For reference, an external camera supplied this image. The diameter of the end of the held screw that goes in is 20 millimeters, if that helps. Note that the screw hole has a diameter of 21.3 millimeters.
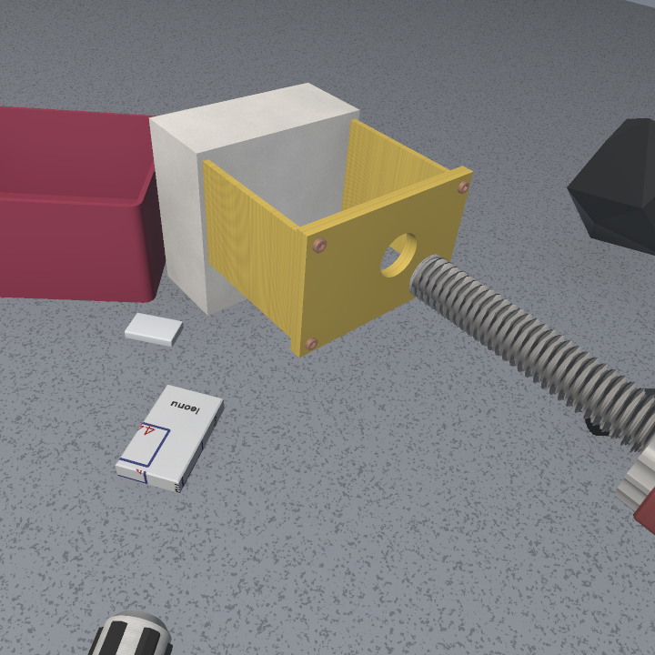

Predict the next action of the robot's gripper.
It's lined up and straight, so slide it straight in.
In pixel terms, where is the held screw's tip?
[424, 274]
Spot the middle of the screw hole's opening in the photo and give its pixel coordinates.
[398, 255]
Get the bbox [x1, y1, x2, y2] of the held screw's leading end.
[409, 254, 440, 293]
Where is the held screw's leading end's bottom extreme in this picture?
[412, 292]
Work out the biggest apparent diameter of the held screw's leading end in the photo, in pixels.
45
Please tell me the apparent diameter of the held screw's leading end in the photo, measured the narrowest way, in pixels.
21
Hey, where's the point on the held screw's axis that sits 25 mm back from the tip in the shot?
[471, 306]
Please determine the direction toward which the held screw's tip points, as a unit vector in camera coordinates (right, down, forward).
[-0.64, -0.55, 0.54]
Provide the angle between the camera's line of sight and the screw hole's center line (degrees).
59
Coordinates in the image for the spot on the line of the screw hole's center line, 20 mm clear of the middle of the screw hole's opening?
[433, 279]
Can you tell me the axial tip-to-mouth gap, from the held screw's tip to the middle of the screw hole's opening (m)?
0.0154
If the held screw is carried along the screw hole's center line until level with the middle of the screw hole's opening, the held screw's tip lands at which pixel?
[398, 256]
